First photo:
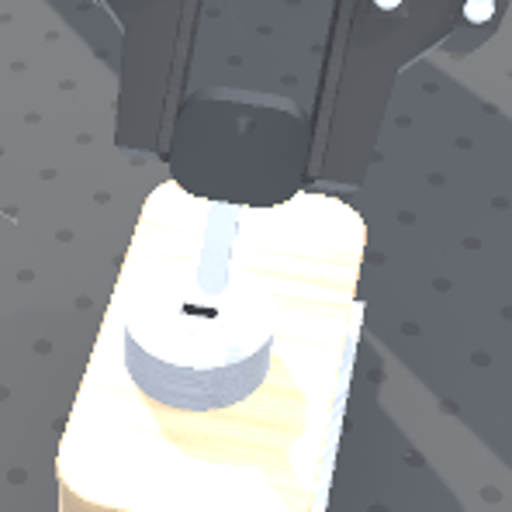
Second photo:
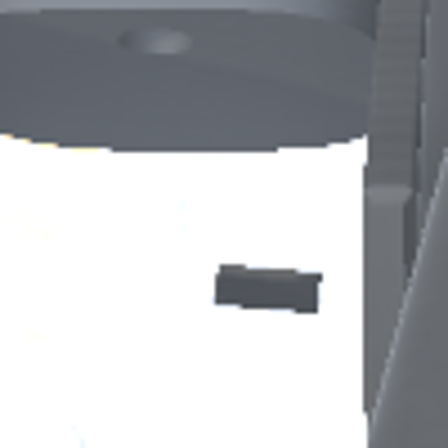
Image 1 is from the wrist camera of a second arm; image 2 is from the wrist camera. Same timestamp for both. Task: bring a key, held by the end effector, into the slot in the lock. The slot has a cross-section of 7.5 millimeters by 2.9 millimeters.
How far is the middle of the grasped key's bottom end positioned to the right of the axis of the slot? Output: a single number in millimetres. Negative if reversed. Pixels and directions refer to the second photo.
-2.2
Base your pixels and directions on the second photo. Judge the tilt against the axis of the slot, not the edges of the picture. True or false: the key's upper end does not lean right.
true
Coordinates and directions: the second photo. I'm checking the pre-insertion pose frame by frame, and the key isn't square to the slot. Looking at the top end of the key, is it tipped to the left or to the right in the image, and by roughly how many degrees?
To the left, about 4°
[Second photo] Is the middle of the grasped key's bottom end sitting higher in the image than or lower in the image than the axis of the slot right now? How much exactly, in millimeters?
higher, 1.5 mm
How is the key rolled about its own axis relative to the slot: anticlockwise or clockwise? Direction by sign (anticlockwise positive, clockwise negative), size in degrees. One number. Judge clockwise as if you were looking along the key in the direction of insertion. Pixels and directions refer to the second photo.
4
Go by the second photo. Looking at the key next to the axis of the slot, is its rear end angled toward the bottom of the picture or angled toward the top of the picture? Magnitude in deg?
up, 2°
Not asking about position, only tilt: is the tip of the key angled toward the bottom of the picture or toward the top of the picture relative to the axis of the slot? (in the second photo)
down
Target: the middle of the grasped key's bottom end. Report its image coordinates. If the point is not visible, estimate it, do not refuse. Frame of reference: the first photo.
(211, 290)
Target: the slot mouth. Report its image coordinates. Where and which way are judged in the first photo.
(199, 311)
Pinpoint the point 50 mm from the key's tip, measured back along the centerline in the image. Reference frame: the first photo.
(248, 100)
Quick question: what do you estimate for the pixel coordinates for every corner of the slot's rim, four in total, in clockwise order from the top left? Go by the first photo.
(183, 303), (218, 309), (215, 319), (180, 313)
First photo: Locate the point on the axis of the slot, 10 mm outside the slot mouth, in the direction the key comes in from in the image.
(202, 277)
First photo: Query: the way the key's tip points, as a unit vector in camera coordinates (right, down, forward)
[0.00, 0.61, 0.79]
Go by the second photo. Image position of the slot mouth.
(267, 288)
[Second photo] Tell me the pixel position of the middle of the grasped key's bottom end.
(235, 240)
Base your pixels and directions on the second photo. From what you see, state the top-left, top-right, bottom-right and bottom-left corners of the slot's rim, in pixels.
(217, 263), (322, 272), (318, 314), (212, 305)
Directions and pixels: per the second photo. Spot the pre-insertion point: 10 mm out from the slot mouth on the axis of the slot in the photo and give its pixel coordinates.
(267, 256)
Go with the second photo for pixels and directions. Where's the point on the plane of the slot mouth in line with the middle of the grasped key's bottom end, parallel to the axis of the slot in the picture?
(237, 267)
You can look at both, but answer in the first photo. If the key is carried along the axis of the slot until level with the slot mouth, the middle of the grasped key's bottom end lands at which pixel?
(209, 317)
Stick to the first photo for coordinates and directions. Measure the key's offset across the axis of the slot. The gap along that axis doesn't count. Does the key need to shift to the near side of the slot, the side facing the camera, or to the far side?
far
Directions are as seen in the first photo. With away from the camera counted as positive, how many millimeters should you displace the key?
1.6 mm
